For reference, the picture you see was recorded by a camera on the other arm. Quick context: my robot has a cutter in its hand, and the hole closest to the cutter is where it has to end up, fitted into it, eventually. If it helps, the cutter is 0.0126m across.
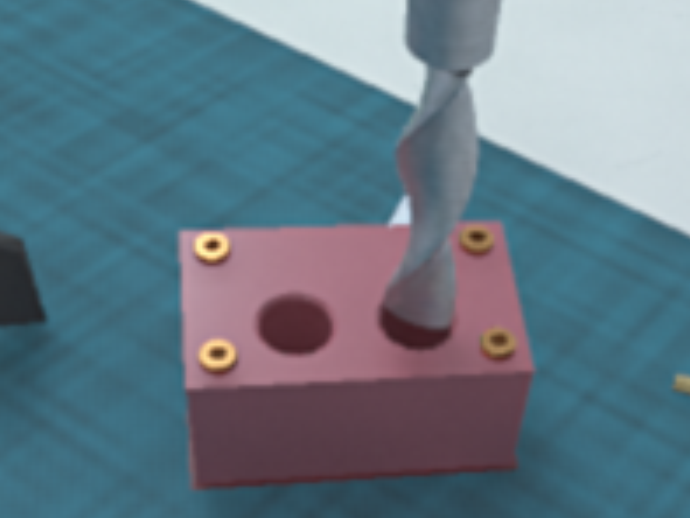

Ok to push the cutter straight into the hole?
Yes. It's lined up and straight, so push it straight in.
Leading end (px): (417, 311)
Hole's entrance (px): (417, 318)
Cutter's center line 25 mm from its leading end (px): (430, 206)
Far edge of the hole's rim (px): (420, 291)
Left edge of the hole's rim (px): (380, 314)
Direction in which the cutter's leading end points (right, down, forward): [-0.10, 0.56, 0.82]
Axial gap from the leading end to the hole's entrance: 2.0 mm
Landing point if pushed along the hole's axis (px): (417, 318)
